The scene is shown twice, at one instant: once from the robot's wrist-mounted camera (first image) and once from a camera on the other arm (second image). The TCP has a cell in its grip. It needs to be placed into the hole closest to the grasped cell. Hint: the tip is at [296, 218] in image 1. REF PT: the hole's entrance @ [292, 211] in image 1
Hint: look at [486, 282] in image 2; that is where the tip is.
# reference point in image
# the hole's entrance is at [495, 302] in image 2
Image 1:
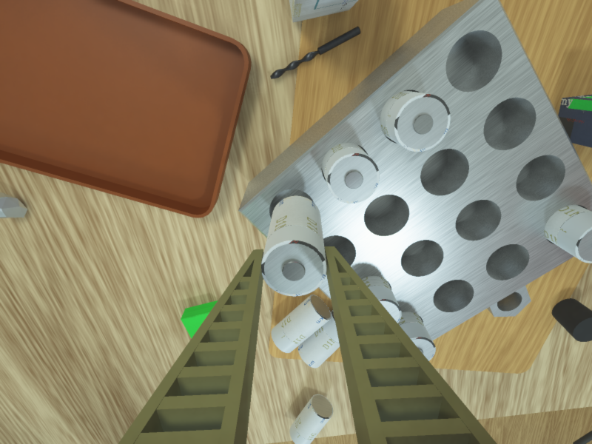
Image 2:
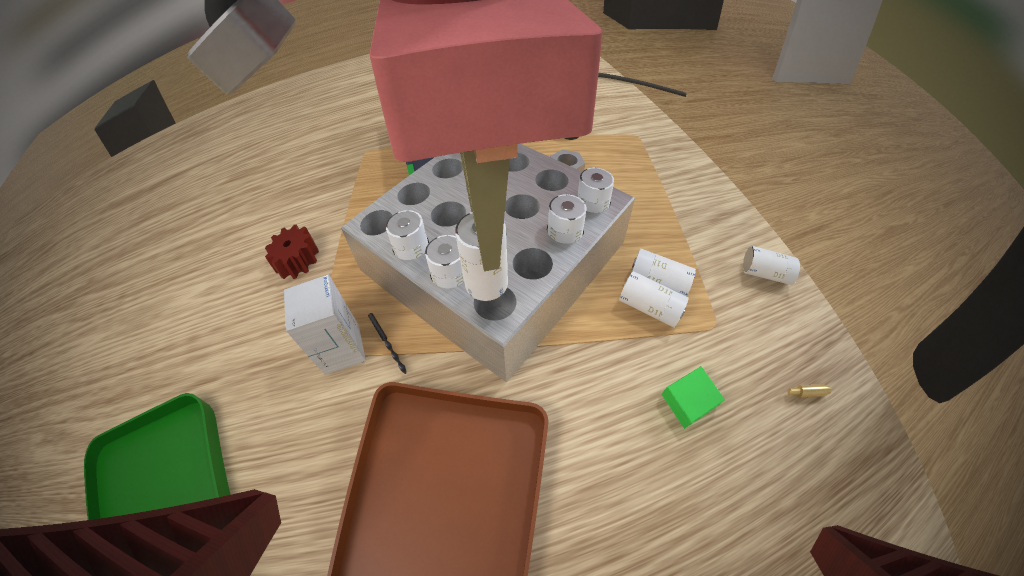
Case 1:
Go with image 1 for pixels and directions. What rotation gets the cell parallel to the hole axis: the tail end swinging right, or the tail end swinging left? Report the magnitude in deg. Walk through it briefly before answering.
Tip at [296, 218]
50 mm back along its center line: [293, 269]
If it were straight, that would be at [299, 270]
The difference has a component of 5.4 px left
At about 2.54 px/mm, that's 5.4 / 2.54 = 2.1 mm
Its tail end leans asin(2.1 / 50) = 2° that way, so its tip points right
Final answer: 2 deg right
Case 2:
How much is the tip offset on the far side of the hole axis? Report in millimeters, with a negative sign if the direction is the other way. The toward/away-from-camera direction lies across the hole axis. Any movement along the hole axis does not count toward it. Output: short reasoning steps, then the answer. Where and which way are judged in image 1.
Image 1: tip at [296, 218], hole at [292, 211]
Image 2: tip at [486, 282], hole at [495, 302]
Let g be the gap along the axis, d the offset away from image 1's camera, and s the offset to the right in image 1
s ≈ 2.0 mm
In image 1 it looks 4.0 mm out along the axis: 0.38 g + 0.92 d - 0.01 s = 4.0
In image 2 it looks 12.1 mm out along the axis: 0.55 g + 0.09 d + 0.83 s = 12.1
Solving: g = 19.6 mm, d = -3.7 mm
Final answer: -3.7
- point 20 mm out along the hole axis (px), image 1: [292, 225]
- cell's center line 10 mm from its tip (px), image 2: [485, 273]
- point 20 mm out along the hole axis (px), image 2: [493, 283]
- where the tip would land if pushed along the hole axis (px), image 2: [488, 300]
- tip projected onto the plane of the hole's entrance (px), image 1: [295, 205]
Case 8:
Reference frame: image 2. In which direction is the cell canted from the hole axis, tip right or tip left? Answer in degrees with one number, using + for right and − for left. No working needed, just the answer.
0
